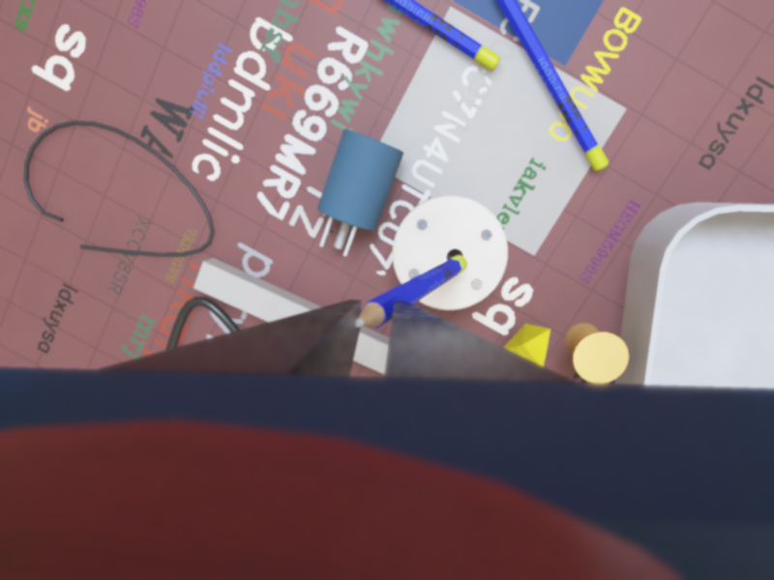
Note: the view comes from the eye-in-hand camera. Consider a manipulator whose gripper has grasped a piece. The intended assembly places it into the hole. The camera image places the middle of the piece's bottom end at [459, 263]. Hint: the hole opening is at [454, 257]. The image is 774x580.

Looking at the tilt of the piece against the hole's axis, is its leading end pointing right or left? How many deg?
right, 15.8 degrees
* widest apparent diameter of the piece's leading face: 13 px
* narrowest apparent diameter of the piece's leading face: 12 px
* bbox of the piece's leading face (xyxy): [453, 257, 465, 270]
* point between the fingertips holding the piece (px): [377, 313]
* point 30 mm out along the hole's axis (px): [457, 267]
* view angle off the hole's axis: 8.1 degrees
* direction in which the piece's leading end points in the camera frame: [0.35, -0.20, 0.92]
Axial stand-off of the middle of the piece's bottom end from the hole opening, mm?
Hard to tell from nearly end-on: probably 0 to 17 mm. A look from the side would settle it.
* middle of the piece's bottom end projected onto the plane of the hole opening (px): [458, 259]
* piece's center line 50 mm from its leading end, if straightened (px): [466, 284]
